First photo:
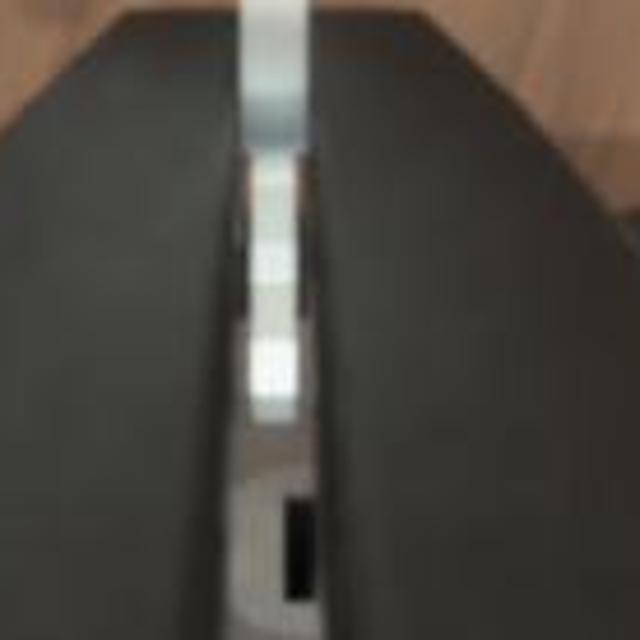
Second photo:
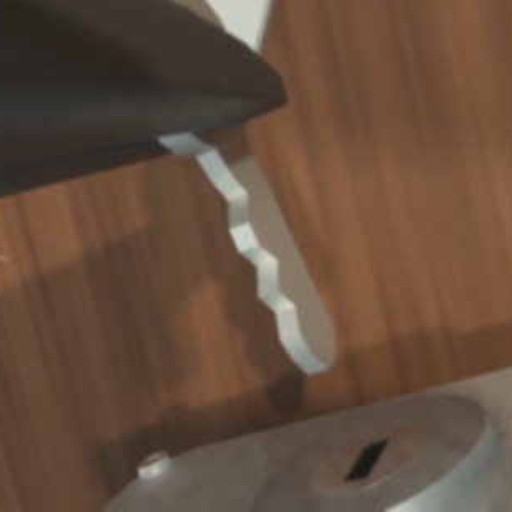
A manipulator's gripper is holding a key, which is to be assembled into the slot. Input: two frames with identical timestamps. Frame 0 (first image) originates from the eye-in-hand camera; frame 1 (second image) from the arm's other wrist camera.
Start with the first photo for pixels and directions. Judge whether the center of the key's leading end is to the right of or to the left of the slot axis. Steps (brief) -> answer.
Tip at (273, 406), slot at (306, 548)
Gap along the axis ≈ 10.9 mm
Pushed straight in, it lands at (273, 507)
Its miss has a component of 33.4 px to the left
Scale that way ≈ 13.9 px/mm
Offset = 33.4 / 13.9 = 2.4 mm
Final answer: left

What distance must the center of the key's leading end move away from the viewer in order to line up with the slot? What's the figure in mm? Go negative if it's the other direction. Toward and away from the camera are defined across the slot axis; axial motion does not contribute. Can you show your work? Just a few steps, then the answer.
The first photo: tip at (273, 406), slot at (306, 548)
The second photo: tip at (322, 367), slot at (367, 459)
Let g be the gap along the axis, d the offset away from the first photo's camera, and s the offset to the right in the first photo
s ≈ -2.4 mm
In the first photo it looks 9.3 mm out along the axis: 0.6 g + 0.8 d + 0.01 s = 9.3
In the second photo it looks 11.7 mm out along the axis: 0.93 g + 0.32 d - 0.18 s = 11.7
Solving: g = 10.9 mm, d = 3.5 mm
Final answer: -3.5
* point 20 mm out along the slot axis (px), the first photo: (309, 357)
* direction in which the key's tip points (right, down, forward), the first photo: [0.00, 0.84, 0.55]
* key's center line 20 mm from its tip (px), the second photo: (252, 215)
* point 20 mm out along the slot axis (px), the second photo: (296, 305)
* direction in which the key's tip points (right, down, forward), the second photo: [0.41, 0.91, 0.08]
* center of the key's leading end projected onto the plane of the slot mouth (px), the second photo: (359, 448)
